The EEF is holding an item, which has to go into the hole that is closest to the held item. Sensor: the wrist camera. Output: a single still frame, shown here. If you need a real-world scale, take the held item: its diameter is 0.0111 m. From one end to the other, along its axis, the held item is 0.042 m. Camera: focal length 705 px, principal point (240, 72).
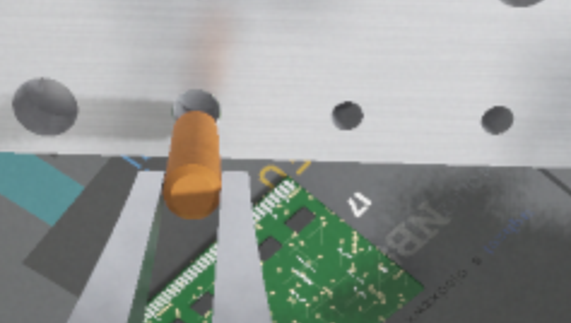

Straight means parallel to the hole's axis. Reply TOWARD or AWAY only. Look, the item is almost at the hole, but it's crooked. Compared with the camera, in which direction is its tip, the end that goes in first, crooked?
AWAY
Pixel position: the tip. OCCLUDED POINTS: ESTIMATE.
(195, 131)
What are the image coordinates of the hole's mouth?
(196, 111)
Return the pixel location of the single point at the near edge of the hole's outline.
(199, 90)
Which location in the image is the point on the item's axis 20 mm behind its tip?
(194, 157)
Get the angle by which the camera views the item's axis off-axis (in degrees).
16.3
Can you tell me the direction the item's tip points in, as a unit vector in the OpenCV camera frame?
[-0.05, -0.20, 0.98]
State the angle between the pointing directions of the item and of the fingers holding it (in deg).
10.6
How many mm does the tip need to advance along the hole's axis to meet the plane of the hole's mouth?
8.5 mm
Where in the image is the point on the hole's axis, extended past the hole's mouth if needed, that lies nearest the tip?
(194, 127)
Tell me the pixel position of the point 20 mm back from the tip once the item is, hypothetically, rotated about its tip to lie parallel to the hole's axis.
(189, 174)
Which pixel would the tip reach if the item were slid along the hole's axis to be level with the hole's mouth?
(197, 115)
